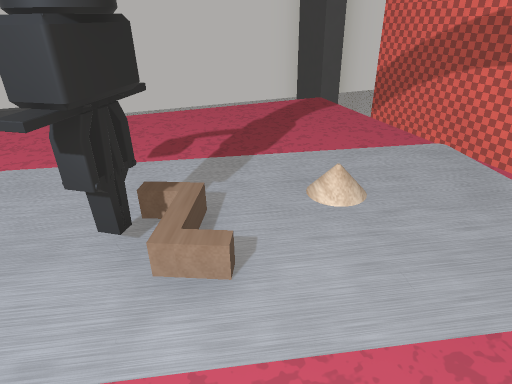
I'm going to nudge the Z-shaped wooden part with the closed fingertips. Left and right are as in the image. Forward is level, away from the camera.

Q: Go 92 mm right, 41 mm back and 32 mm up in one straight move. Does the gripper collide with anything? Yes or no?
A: Yes
